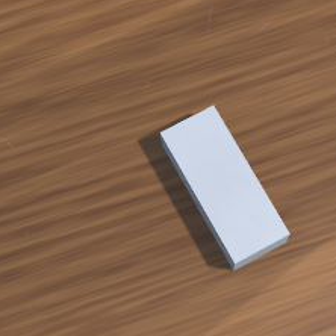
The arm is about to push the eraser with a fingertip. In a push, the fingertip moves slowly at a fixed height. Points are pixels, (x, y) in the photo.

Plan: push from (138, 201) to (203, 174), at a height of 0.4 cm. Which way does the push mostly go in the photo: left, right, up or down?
right

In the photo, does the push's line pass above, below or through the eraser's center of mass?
Above it

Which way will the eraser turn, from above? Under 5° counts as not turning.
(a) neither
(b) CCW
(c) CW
c
